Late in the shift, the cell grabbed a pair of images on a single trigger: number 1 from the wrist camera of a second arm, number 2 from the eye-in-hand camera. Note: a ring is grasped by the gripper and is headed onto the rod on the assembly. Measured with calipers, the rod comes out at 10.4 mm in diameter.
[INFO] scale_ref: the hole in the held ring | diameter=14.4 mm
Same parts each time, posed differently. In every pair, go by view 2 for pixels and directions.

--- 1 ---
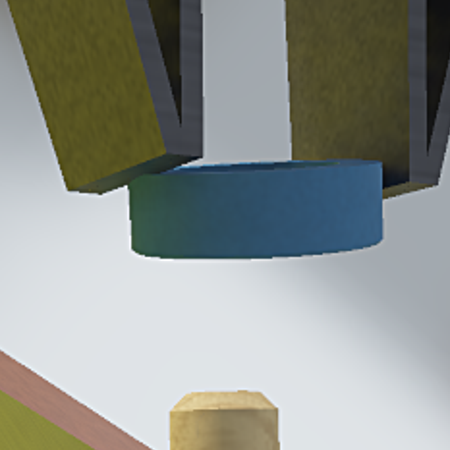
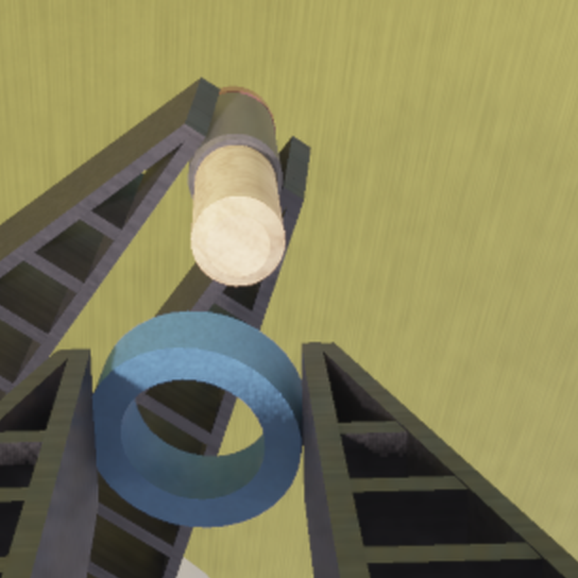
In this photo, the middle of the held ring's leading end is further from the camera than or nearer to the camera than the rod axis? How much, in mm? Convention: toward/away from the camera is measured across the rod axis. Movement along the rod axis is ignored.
further, 12.4 mm

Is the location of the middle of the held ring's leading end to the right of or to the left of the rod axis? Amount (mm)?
left, 3.8 mm

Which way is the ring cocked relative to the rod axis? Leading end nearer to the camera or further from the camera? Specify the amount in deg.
nearer, 12°

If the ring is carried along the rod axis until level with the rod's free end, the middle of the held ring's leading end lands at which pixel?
[204, 352]

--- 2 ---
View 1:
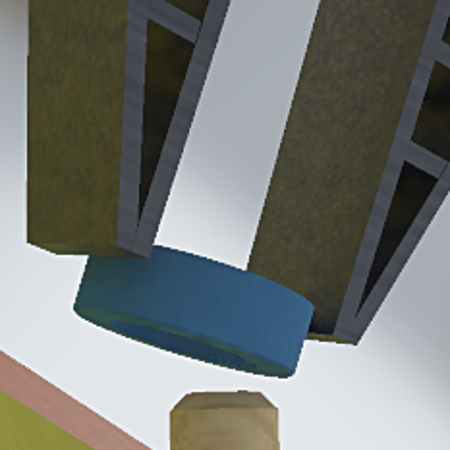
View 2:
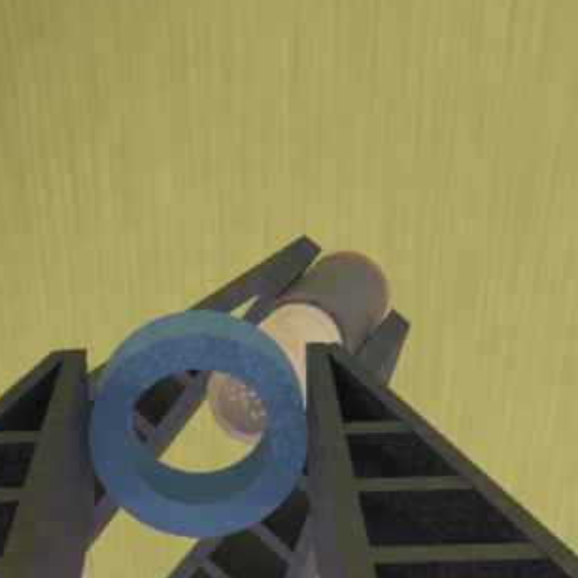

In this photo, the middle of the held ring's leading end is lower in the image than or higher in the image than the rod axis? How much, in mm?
higher, 0.3 mm

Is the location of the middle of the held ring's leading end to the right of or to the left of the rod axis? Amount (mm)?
left, 4.2 mm

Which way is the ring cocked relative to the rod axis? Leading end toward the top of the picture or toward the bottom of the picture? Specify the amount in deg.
up, 9°

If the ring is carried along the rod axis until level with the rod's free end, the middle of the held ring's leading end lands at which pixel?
[211, 395]

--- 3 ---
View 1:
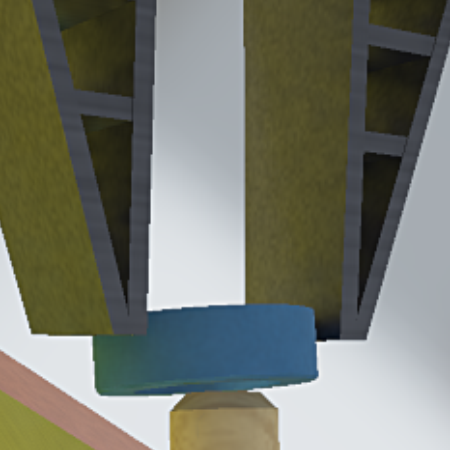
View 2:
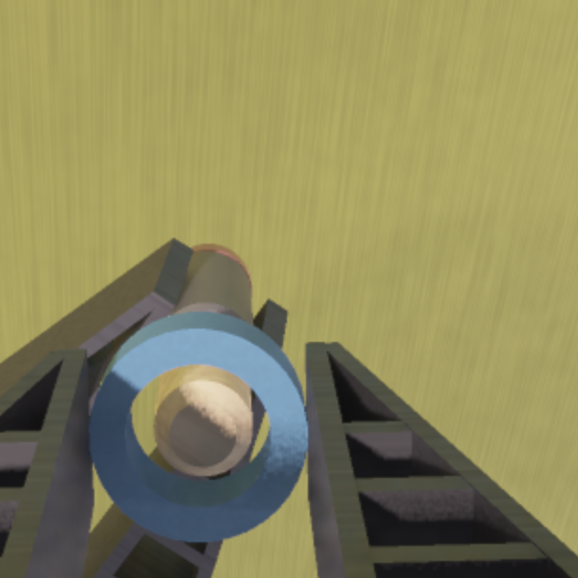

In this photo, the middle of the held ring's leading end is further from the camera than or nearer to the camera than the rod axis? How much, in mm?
nearer, 2.6 mm

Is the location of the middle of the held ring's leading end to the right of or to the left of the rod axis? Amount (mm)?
left, 0.3 mm

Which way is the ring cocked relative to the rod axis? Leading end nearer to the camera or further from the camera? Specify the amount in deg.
further, 2°

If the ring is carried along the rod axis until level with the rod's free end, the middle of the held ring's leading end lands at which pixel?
[201, 410]

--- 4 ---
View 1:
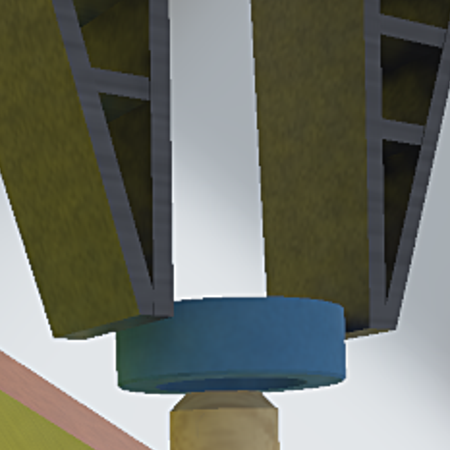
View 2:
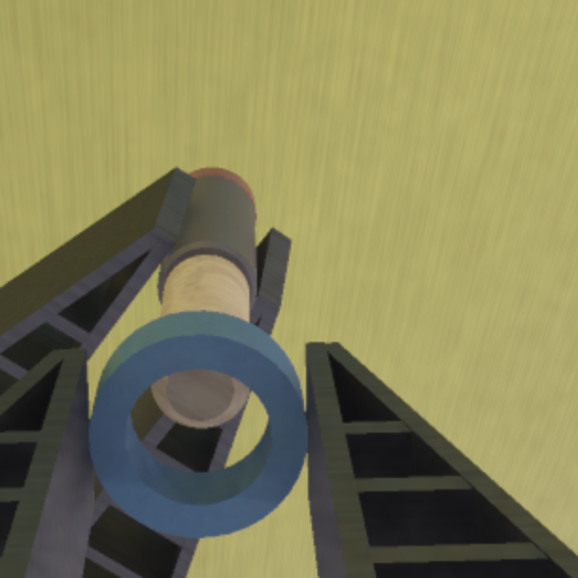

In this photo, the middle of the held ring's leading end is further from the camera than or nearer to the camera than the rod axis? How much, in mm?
further, 1.7 mm

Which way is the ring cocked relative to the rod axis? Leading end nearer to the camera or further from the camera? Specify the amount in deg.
further, 2°

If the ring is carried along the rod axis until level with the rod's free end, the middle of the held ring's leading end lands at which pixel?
[199, 405]
